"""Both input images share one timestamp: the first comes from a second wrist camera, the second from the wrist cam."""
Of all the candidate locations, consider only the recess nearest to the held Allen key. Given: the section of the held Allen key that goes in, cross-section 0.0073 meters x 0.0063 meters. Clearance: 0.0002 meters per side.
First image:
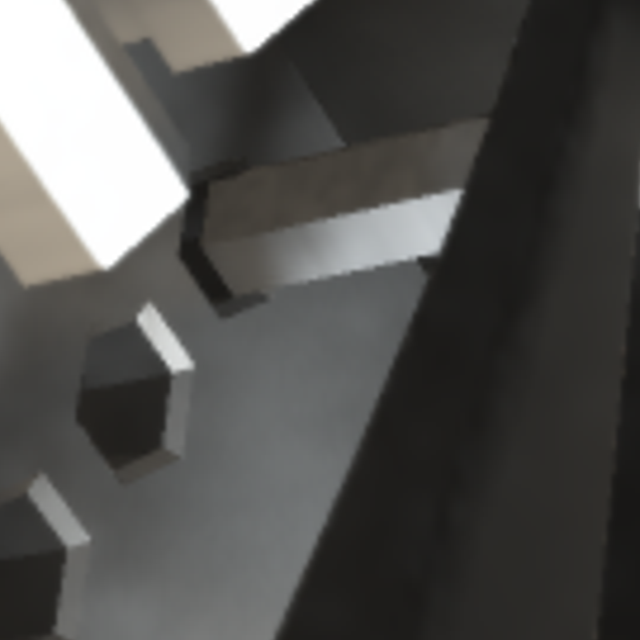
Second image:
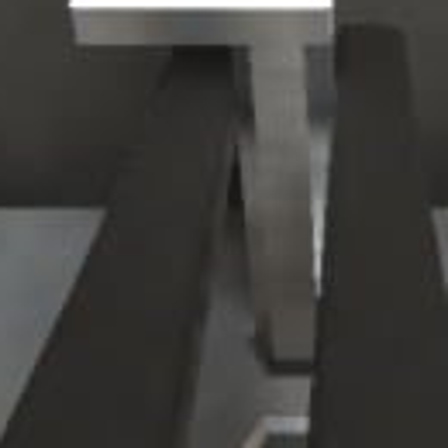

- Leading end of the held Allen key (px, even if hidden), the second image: (300, 328)
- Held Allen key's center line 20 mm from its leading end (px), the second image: (289, 165)
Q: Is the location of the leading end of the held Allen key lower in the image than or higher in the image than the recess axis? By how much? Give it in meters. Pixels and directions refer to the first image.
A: 0.000 m
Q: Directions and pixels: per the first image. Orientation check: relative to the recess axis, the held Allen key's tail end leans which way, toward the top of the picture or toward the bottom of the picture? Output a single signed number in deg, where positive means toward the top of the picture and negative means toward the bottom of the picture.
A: 0
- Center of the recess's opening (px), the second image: (299, 331)
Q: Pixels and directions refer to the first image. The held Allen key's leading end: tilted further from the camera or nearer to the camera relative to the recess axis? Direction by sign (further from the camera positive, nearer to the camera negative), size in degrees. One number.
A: 0
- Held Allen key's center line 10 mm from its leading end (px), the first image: (381, 200)
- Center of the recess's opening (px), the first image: (231, 236)
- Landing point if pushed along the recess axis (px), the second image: (300, 329)
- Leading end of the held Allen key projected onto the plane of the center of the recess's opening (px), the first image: (233, 234)
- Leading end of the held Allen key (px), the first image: (235, 233)
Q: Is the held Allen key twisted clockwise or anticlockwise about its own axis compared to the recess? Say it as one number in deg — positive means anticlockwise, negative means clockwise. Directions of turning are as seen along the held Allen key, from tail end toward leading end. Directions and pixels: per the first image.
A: 0
